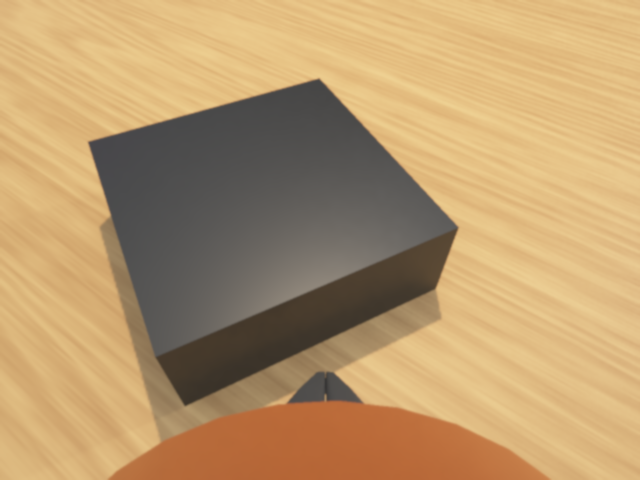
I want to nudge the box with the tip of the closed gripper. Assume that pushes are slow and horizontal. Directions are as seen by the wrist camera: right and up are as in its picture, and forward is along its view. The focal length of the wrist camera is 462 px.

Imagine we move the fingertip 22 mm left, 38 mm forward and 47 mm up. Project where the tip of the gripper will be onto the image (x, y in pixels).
(273, 243)

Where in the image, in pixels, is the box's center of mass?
(263, 215)

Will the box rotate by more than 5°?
No

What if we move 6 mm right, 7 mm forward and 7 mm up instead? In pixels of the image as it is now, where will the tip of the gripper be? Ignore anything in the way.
(342, 351)
